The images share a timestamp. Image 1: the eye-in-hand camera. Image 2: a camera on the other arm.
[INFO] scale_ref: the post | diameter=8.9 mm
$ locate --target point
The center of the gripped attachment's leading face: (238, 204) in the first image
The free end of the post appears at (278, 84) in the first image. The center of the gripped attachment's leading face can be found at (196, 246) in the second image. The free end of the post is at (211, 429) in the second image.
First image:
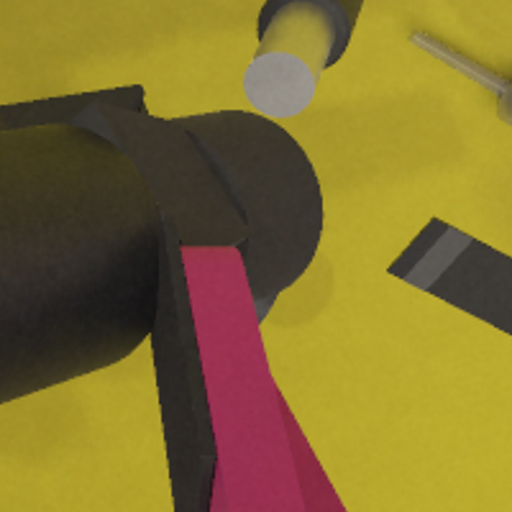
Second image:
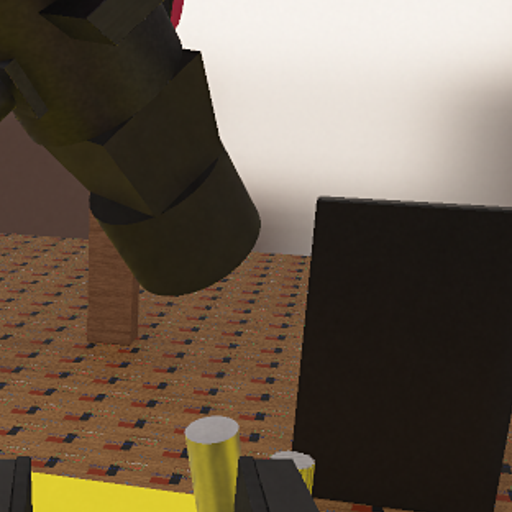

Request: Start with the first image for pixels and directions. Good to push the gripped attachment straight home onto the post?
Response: No. Swing the gripped attachment's rear end 26° to the right and 7° away from the viewer, pivoting on its leading end. Shift the gripped attachment 1.2 mm to the left and 1.0 mm toward the viewer. Then push it straight on.
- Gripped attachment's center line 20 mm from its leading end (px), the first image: (129, 231)
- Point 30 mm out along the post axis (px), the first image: (234, 185)
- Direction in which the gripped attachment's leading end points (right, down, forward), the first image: [0.67, -0.09, 0.74]
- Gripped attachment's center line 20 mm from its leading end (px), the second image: (136, 145)
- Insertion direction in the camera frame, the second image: [0.18, 0.89, 0.43]
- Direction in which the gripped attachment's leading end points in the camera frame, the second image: [0.48, 0.61, 0.62]
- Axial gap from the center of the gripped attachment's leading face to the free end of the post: 31.7 mm
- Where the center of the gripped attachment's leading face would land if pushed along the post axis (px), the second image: (220, 426)
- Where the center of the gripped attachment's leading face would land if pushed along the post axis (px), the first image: (284, 95)
